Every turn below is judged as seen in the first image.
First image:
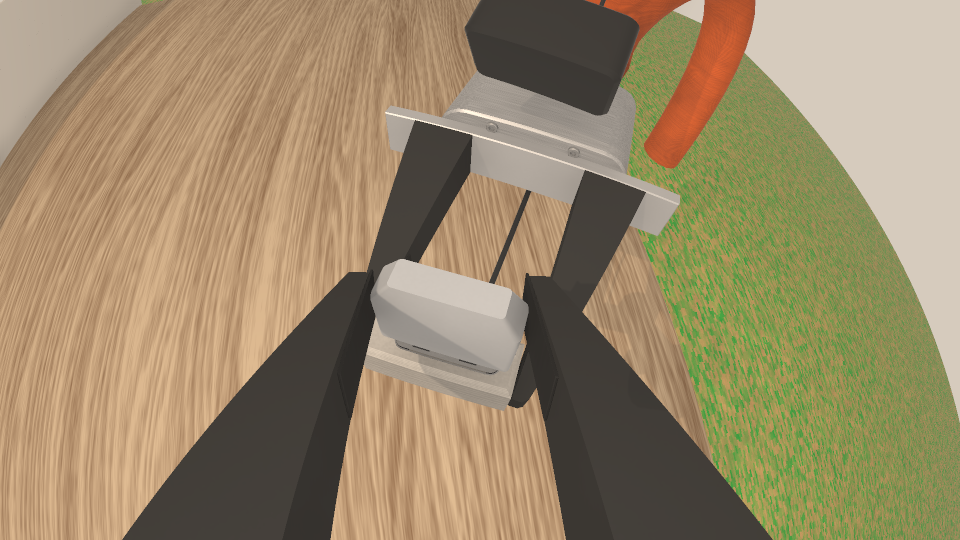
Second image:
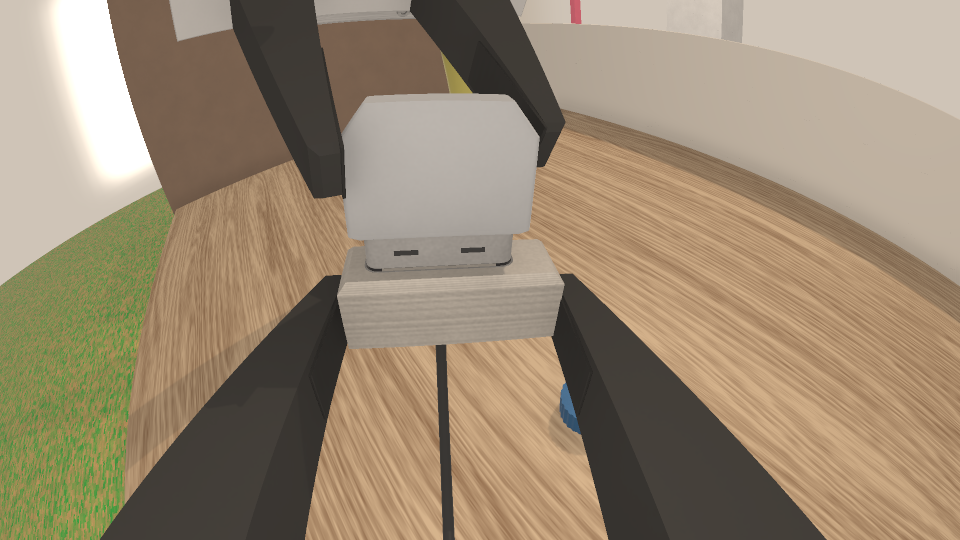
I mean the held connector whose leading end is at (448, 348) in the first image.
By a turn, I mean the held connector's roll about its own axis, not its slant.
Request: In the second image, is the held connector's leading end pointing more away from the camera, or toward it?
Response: away
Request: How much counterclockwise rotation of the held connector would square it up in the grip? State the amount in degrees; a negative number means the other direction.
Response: 16.9
